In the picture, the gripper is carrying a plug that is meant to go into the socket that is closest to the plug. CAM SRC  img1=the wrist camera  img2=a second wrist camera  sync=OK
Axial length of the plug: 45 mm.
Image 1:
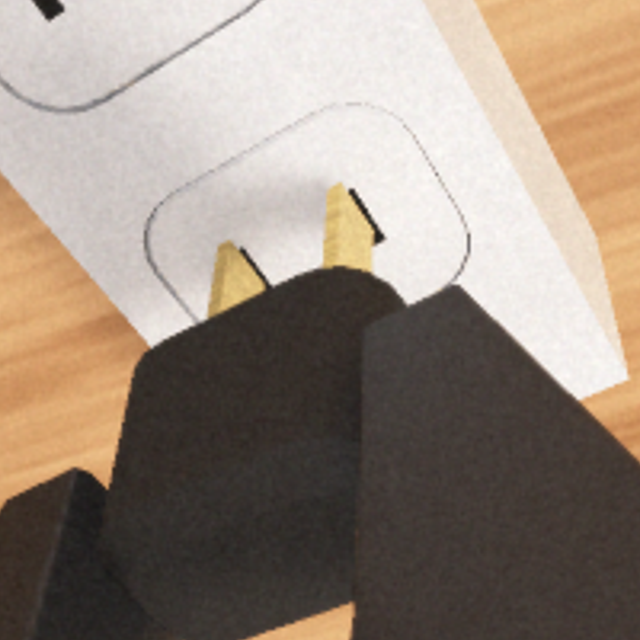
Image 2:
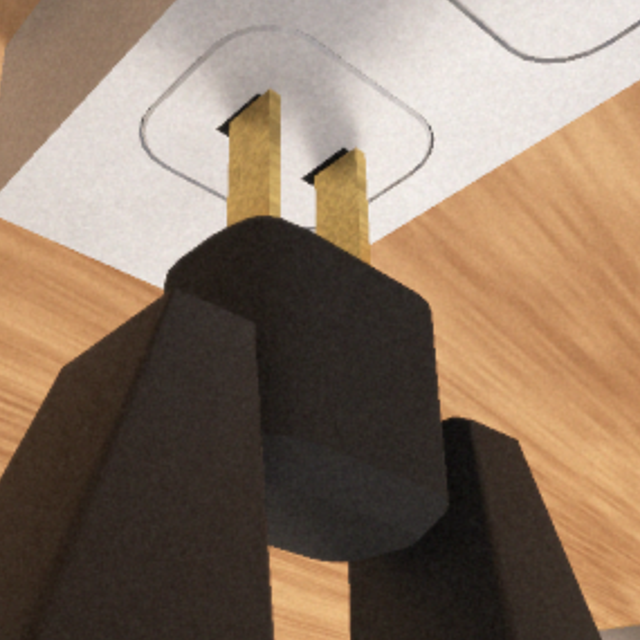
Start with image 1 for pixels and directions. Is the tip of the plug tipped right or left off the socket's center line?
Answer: right

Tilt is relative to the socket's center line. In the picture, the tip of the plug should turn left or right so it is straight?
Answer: left

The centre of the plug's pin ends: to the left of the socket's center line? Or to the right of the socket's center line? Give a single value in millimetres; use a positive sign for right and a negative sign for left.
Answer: -1

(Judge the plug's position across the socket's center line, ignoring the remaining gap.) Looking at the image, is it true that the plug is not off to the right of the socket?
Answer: Yes

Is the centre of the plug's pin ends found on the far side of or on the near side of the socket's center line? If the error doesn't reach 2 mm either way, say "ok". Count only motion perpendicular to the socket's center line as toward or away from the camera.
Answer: ok

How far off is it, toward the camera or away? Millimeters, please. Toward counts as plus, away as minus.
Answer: +2 mm

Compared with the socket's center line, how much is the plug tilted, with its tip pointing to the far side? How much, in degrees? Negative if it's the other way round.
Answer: -1

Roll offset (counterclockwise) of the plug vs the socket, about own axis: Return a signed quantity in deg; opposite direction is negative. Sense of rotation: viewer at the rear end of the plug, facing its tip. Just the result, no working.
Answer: 0

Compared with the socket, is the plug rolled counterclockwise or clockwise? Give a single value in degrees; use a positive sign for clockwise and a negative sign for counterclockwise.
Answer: 0
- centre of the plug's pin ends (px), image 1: (295, 236)
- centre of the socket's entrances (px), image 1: (305, 247)
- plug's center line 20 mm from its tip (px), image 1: (282, 366)
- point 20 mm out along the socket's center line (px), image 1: (301, 374)
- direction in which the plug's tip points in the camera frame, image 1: [0.07, -0.75, 0.65]
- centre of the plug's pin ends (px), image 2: (298, 135)
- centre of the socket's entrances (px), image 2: (287, 142)
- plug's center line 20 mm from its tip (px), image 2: (300, 289)
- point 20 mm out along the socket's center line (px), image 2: (293, 296)
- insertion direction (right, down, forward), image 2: [0.01, -0.91, 0.42]
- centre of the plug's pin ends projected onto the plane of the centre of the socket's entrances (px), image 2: (298, 132)
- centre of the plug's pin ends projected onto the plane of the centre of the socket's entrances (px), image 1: (295, 234)

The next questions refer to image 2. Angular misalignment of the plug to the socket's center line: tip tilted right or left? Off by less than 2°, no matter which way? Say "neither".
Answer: neither

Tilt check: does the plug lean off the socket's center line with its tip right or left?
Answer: right
